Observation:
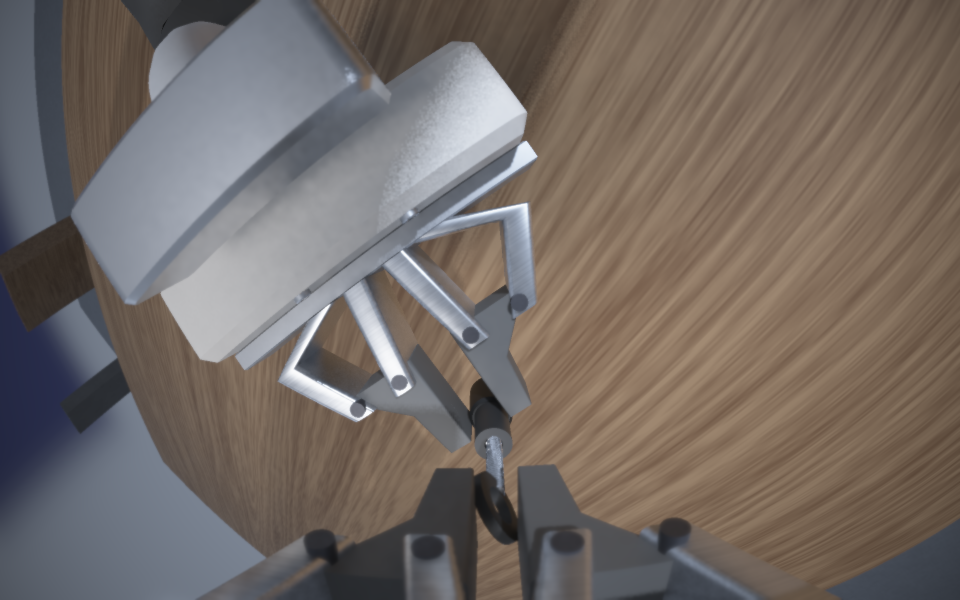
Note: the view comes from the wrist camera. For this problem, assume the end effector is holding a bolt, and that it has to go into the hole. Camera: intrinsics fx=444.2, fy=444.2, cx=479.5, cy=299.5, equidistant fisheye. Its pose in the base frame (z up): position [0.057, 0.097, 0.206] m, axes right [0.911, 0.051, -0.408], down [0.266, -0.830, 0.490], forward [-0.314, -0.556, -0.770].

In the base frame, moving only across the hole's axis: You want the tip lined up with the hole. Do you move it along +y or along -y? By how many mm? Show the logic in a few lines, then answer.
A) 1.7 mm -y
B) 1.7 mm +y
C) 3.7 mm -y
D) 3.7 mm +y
Move right ≈ -0.1 mm, along [0.88, 0.13, -0.45]
Move to the far side ≈ 4.1 mm, along [0.28, -0.91, 0.30]
y: -0.1 × 0.13 + 4.1 × -0.91 = -3.7 mm
So: C
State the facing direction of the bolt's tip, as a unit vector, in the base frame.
[-0.34, -0.41, -0.85]
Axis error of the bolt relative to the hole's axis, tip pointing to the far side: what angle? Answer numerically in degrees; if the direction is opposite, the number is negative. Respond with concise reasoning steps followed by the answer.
If it were straight, the bolt would be seen about 29° from end-on
It's seen about 28° from end-on
Its back end leans 29 - 28 = 1° to the near side, so its tip points to the far side
So: +1
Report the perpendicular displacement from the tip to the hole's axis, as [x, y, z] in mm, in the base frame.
[1.0, -3.8, 1.3]
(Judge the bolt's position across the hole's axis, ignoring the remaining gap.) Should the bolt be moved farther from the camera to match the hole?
Yes
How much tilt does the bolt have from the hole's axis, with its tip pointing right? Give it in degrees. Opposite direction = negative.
+2
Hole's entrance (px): (493, 444)
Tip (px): (494, 442)
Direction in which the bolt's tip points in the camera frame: [0.02, -0.16, 0.99]
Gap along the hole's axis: 6.3 mm
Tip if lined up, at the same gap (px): (494, 456)
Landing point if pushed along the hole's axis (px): (493, 431)
